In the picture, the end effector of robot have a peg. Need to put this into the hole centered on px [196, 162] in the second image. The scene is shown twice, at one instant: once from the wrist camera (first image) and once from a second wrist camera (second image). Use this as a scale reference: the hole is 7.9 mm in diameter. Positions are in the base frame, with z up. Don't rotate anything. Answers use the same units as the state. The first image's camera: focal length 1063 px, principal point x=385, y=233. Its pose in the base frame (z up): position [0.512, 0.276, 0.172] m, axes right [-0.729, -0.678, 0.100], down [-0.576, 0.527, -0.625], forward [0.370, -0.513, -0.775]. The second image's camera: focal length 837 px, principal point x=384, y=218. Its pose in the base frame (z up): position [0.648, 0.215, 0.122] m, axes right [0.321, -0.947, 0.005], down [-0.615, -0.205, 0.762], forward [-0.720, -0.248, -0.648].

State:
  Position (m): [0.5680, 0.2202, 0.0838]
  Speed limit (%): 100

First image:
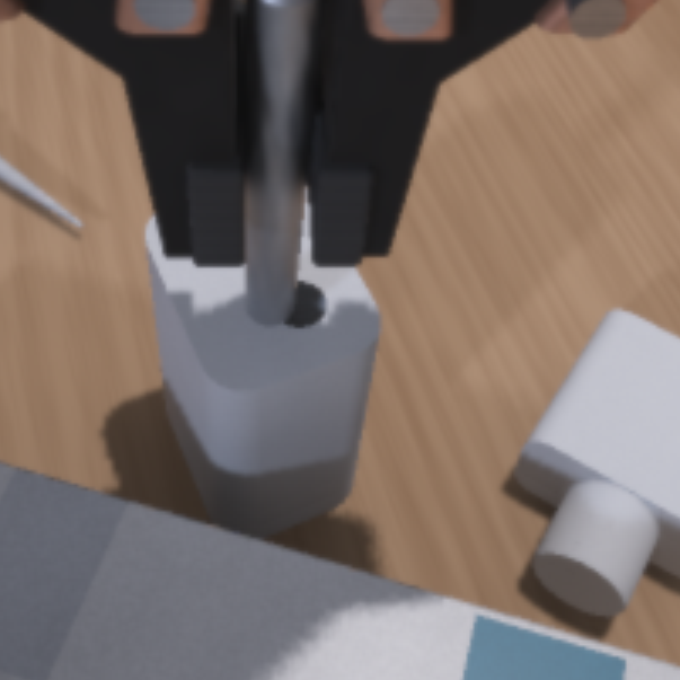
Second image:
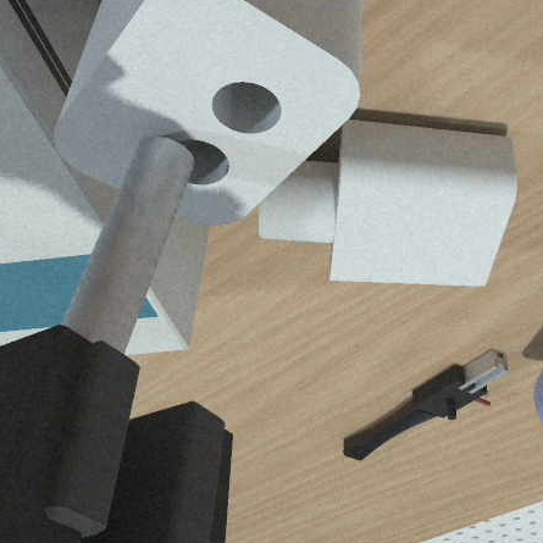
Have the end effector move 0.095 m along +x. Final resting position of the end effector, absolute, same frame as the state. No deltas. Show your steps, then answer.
Now at [0.5680, 0.2202, 0.0838]
Move by [0.0950, 0.0000, 0.0000]
x: 0.5680 + 0.0950 = 0.6630
y: 0.2202 + 0.0000 = 0.2202
z: 0.0838 + 0.0000 = 0.0838
So: [0.6630, 0.2202, 0.0838]
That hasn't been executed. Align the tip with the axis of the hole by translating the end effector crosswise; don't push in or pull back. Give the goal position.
[0.5659, 0.2167, 0.0838]
